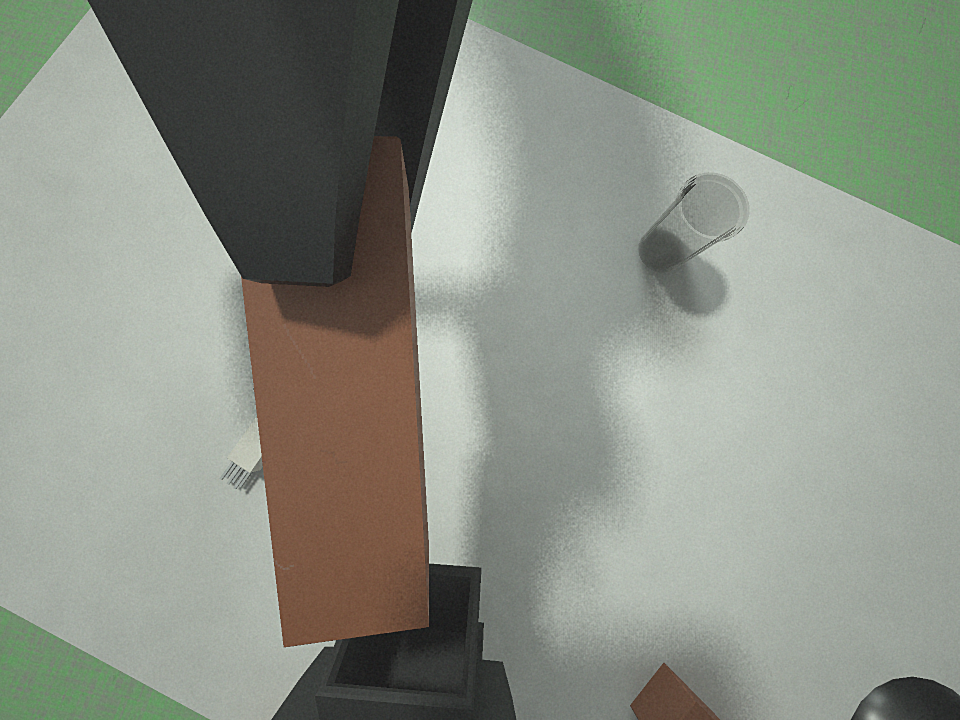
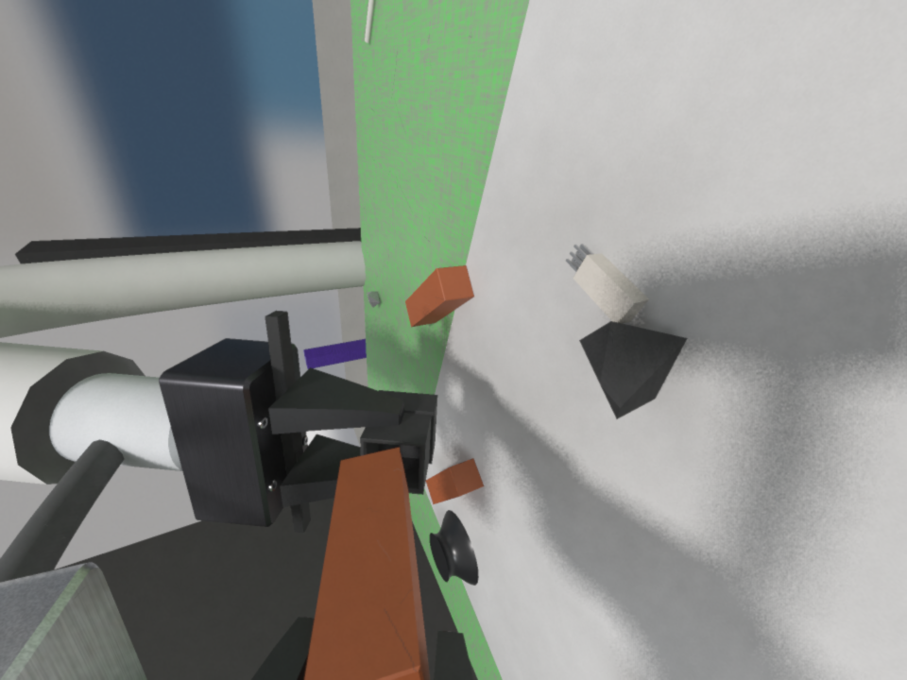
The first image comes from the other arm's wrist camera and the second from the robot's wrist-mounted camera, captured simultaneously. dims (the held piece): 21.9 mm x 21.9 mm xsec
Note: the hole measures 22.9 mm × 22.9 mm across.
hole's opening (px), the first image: [411, 620]
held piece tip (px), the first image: [369, 588]
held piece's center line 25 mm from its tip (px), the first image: [358, 459]
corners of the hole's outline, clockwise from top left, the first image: [374, 566], [471, 574], [461, 691], [333, 679]
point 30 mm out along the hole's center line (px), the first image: [407, 505]
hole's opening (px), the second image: [392, 467]
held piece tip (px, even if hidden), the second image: [376, 476]
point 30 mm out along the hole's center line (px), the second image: [374, 527]
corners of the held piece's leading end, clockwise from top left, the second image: [342, 460], [398, 448], [407, 491], [354, 504]
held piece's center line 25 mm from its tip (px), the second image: [375, 526]
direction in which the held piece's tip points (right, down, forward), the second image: [-0.20, -0.28, 0.94]
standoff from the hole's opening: 13.2 mm
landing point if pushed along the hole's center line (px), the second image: [384, 454]
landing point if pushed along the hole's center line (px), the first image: [373, 635]
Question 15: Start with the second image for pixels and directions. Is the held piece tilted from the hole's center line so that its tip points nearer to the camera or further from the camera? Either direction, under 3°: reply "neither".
further
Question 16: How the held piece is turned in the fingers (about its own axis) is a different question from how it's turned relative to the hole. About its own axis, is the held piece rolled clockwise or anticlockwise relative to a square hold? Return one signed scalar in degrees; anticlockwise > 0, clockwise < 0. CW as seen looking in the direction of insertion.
11
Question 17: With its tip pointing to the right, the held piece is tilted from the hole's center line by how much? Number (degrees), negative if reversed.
-12
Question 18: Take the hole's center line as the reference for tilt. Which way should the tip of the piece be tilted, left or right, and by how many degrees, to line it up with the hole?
Right, 12 degrees
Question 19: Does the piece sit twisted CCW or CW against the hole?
It sits twisted 11° CCW.
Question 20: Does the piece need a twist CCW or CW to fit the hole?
It needs an 11° twist CW.
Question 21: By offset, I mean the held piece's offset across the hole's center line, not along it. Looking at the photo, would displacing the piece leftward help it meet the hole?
No
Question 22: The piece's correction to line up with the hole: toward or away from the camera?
Away
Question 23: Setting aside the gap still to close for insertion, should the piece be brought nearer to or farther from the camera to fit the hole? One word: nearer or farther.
farther
